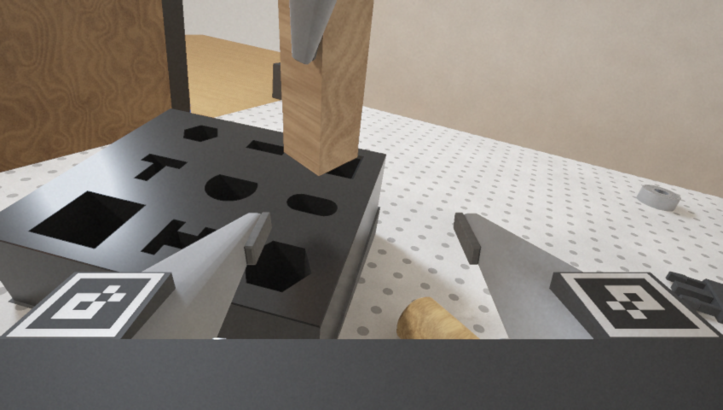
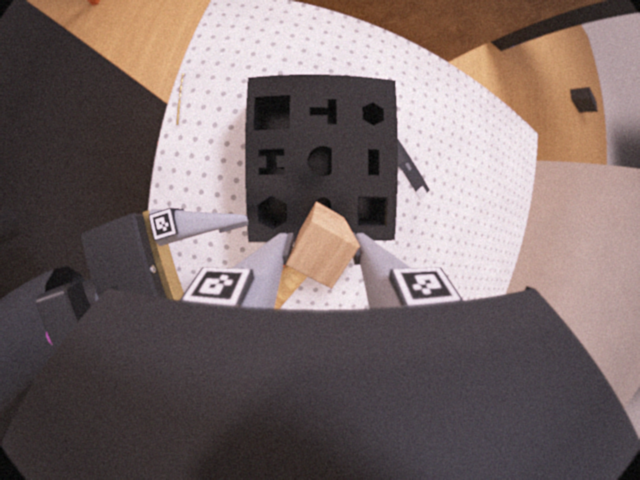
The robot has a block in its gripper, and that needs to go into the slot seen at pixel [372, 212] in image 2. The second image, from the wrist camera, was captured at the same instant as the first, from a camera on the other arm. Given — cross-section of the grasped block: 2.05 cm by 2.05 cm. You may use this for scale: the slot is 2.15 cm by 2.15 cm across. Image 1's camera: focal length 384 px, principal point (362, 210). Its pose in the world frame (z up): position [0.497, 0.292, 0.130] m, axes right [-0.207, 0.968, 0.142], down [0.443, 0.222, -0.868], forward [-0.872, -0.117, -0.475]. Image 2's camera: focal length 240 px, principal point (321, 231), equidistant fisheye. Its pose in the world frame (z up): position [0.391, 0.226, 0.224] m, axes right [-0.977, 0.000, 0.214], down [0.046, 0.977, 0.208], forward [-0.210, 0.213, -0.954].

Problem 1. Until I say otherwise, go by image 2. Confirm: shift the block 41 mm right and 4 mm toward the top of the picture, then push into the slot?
No. Tilt the block's tail end 3 deg right, pivoting on its tip. Turn it 30 deg counterclockwise, as seen from its tail end. Then make that move, and push it straight in.
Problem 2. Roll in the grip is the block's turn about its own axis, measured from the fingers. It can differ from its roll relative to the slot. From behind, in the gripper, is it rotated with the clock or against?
with
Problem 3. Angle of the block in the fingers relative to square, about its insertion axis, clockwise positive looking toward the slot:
+30°
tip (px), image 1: (320, 155)
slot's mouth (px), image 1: (336, 162)
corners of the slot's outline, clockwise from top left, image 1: (323, 149), (361, 157), (351, 177), (310, 168)
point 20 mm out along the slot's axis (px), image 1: (339, 127)
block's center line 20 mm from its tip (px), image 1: (322, 109)
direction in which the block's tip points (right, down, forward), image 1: [-0.10, 0.75, 0.65]
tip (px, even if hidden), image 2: (322, 223)
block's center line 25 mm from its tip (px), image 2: (322, 231)
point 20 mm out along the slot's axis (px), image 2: (380, 216)
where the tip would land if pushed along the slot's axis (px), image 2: (320, 217)
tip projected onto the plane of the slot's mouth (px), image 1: (318, 209)
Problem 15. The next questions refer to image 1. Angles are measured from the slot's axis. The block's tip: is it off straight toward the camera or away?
Away, by 3°.
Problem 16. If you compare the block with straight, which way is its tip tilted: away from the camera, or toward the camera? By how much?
Away from the camera, 3 degrees
